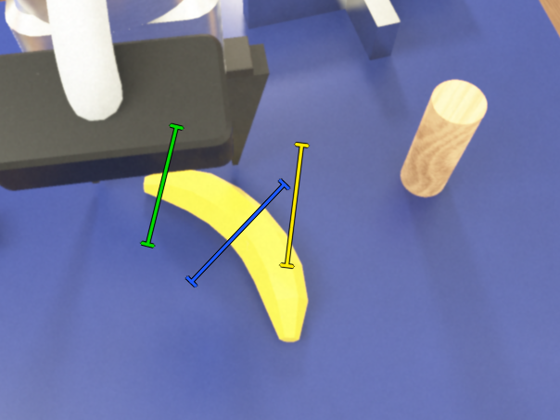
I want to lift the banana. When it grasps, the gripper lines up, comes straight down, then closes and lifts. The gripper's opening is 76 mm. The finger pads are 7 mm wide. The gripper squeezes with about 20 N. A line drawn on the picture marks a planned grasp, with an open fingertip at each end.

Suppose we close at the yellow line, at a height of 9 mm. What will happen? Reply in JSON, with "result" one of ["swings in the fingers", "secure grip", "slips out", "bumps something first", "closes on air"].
{"result": "bumps something first"}
